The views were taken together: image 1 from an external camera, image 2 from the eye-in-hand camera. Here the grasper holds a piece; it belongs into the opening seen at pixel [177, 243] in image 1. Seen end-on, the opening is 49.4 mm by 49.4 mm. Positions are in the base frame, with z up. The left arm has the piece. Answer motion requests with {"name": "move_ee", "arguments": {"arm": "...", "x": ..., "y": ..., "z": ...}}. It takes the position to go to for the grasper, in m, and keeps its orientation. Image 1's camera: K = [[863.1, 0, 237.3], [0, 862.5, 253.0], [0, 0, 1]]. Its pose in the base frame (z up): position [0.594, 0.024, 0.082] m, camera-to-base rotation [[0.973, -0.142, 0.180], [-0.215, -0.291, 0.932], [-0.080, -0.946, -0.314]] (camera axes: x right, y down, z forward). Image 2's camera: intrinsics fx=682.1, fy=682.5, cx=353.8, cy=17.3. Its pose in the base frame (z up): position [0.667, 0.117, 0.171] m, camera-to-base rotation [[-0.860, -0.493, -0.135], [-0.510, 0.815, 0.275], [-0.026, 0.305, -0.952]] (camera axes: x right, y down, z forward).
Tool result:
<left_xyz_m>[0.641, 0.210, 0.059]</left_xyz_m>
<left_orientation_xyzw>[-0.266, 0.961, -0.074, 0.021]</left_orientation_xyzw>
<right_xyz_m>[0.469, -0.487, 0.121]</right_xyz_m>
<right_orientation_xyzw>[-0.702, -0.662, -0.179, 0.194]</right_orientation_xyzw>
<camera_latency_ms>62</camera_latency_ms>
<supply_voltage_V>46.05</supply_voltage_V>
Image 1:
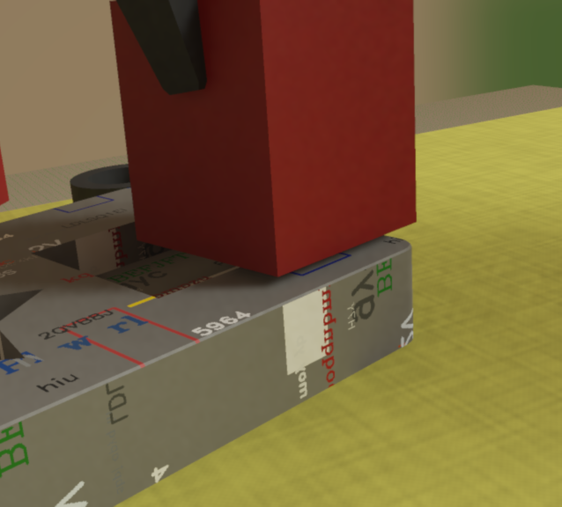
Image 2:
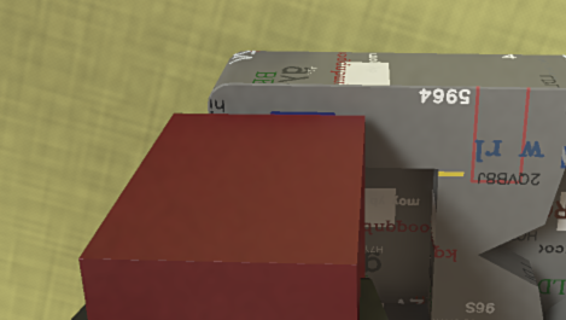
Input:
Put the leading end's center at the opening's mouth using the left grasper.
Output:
{"name": "move_ee", "arguments": {"arm": "left", "x": 0.619, "y": 0.216, "z": 0.057}}

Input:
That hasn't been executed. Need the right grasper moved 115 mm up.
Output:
{"name": "move_ee", "arguments": {"arm": "right", "x": 0.469, "y": -0.487, "z": 0.236}}
